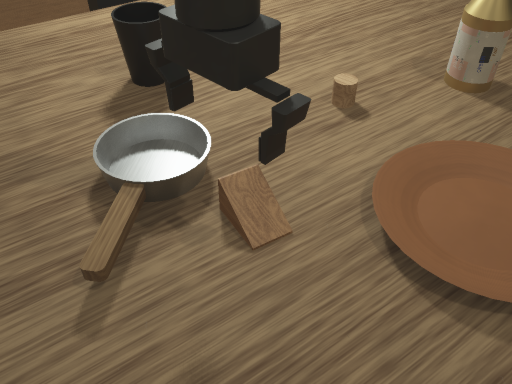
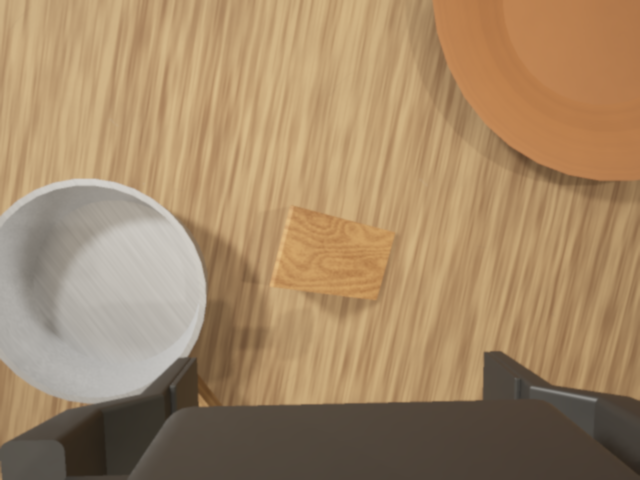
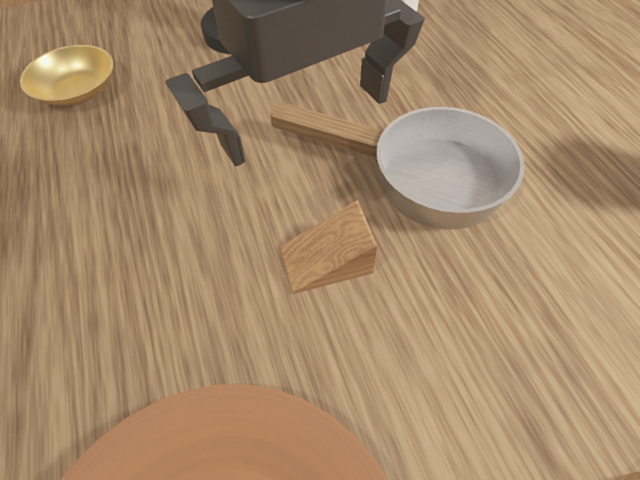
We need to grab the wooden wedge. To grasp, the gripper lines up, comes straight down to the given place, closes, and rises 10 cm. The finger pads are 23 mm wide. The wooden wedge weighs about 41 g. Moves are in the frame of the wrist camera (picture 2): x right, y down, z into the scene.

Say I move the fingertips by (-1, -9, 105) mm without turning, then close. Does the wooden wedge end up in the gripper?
No
